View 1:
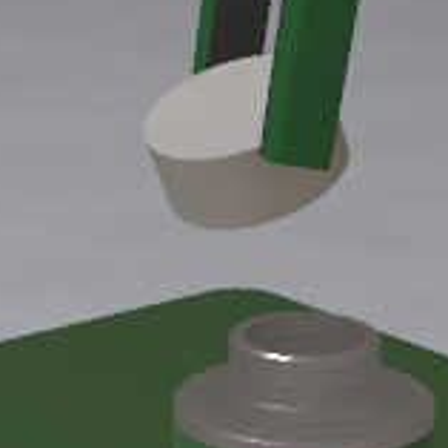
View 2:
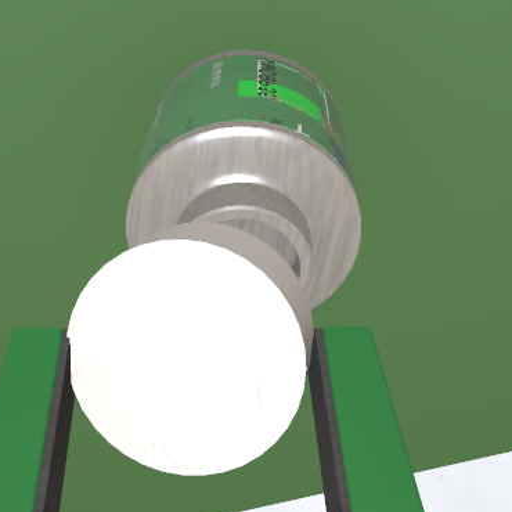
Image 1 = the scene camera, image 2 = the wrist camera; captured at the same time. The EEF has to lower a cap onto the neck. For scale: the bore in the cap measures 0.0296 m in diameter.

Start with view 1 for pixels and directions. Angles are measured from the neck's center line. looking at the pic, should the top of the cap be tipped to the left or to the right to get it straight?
right

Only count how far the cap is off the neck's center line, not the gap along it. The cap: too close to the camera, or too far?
Too close

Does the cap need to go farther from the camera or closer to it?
Farther from the camera, by 8.5 mm.

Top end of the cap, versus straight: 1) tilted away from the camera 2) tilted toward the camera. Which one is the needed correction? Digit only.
1

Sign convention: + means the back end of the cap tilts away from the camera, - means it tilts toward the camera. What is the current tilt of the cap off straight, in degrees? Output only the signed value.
-15.4

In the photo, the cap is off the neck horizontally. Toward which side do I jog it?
The right side

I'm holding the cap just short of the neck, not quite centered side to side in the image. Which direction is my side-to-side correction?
Rightward.
